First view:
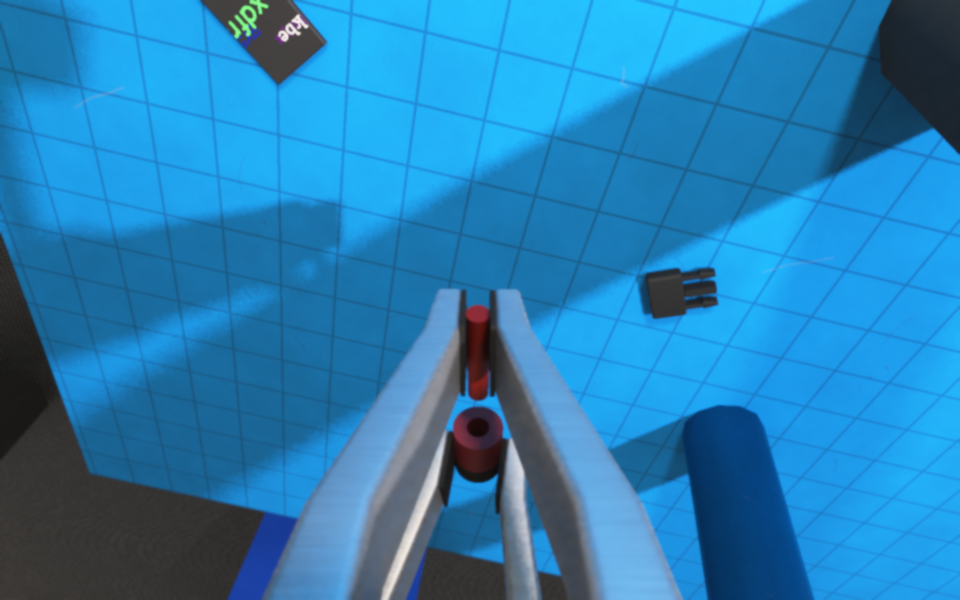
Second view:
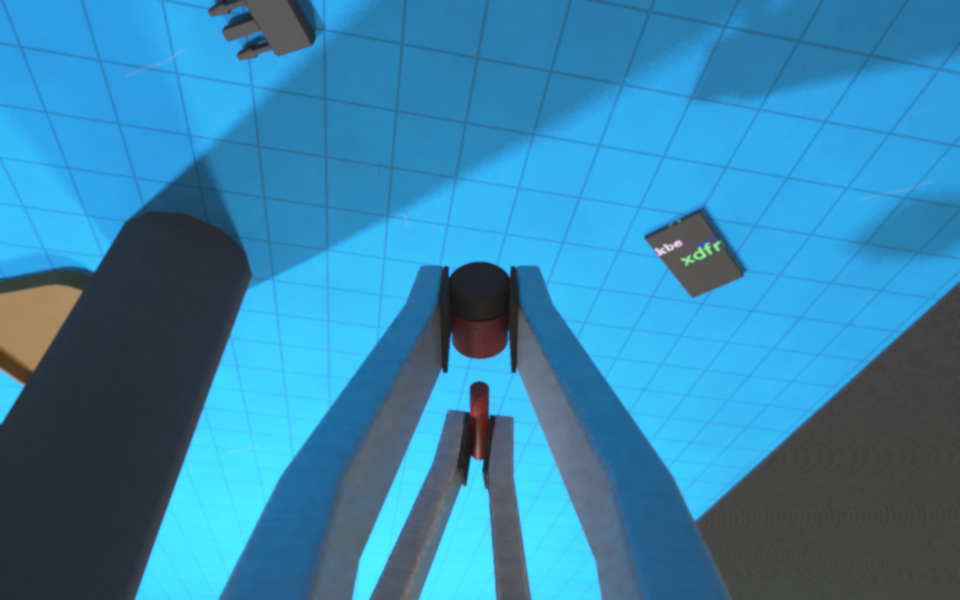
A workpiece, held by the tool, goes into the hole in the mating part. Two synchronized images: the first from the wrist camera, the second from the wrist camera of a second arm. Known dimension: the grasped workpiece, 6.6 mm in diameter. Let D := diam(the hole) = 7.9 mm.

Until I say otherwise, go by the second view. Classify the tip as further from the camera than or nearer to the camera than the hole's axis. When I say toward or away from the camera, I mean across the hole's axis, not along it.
nearer
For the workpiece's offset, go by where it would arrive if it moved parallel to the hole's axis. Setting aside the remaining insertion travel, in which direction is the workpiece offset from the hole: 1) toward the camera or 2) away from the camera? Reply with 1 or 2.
1
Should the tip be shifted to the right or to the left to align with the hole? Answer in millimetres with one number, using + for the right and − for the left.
0
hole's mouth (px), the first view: (478, 427)
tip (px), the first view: (478, 392)
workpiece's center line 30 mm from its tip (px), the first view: (478, 329)
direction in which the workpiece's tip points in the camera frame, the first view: [0.00, 0.70, 0.72]
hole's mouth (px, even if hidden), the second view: (480, 338)
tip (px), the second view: (479, 388)
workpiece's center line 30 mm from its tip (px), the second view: (479, 442)
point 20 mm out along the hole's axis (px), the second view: (480, 380)
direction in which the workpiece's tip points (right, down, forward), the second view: [0.00, -0.74, -0.67]
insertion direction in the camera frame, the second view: [0.00, -0.74, -0.67]
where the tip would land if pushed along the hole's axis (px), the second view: (478, 341)
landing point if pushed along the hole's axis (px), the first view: (478, 431)
